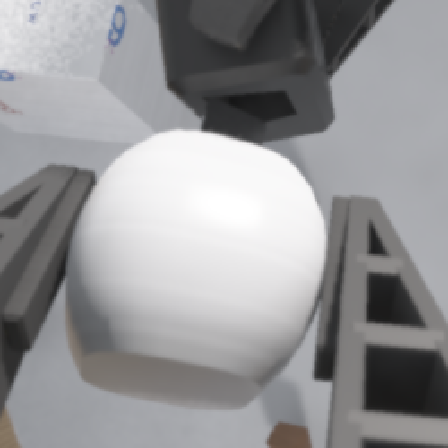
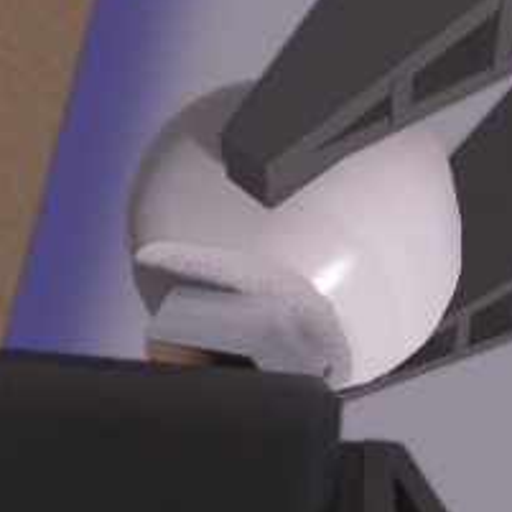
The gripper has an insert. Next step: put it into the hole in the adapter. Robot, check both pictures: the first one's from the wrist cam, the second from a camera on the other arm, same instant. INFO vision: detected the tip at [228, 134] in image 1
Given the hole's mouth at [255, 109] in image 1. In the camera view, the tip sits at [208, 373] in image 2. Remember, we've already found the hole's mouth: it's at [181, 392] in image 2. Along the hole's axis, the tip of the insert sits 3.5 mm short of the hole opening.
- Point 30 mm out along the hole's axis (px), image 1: [286, 317]
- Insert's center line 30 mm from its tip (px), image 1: [179, 342]
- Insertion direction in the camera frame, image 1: [-0.17, -0.97, 0.19]
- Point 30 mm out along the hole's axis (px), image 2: [215, 120]
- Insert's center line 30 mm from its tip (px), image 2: [327, 180]
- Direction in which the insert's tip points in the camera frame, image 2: [-0.39, 0.72, -0.57]
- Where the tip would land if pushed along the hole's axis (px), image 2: [204, 407]
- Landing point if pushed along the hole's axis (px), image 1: [225, 110]
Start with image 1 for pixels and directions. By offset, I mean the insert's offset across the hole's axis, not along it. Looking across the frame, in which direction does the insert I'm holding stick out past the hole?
To the left.
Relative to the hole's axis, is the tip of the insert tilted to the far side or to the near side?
Far side
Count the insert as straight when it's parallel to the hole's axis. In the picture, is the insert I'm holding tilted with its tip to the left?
No
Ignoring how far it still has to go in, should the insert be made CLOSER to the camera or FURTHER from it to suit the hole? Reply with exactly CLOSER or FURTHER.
FURTHER
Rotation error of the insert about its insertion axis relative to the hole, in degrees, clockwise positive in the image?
+21.8
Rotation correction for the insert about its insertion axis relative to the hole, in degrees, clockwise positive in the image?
-21.8
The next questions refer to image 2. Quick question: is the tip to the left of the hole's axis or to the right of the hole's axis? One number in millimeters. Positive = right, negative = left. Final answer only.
2.4
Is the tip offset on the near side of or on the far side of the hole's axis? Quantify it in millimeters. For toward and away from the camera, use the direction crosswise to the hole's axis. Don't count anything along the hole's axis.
Far side, 3.9 mm
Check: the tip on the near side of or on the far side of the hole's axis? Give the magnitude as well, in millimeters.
Far side, 3.9 mm
